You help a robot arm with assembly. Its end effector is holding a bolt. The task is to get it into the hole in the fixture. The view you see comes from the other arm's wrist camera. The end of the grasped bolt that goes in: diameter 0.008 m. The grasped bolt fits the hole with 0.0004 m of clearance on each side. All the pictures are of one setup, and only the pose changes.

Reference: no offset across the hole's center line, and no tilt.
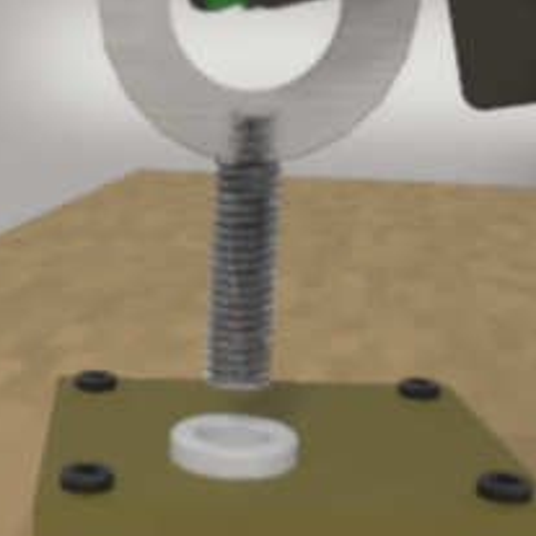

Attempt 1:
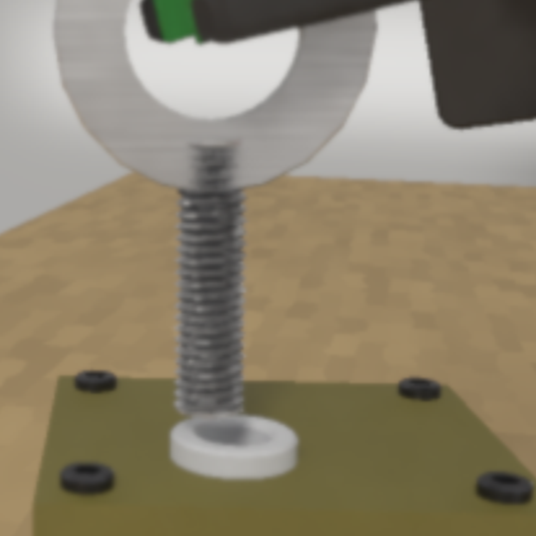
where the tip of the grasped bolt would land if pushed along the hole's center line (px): (207, 435)

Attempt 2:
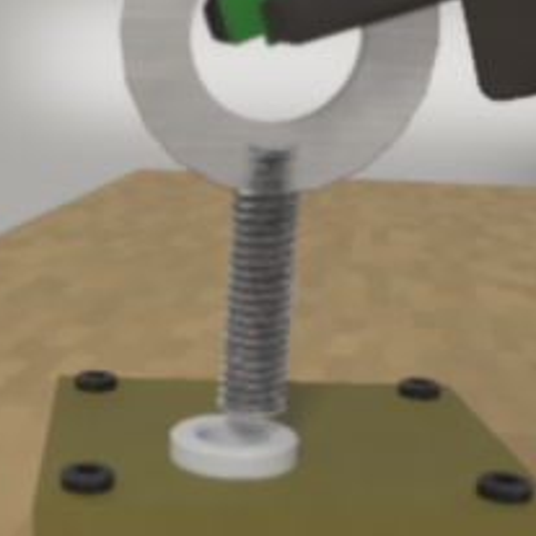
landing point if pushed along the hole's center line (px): (249, 430)

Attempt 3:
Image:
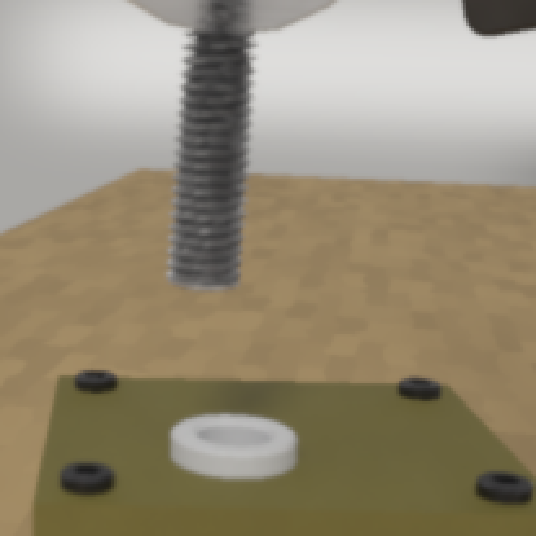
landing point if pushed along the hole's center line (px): (195, 457)
